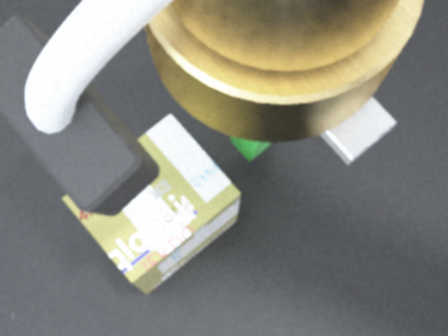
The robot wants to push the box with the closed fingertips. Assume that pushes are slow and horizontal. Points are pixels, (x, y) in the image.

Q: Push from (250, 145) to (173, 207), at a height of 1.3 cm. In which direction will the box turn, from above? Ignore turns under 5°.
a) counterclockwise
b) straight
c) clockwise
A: b

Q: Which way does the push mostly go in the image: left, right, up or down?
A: left
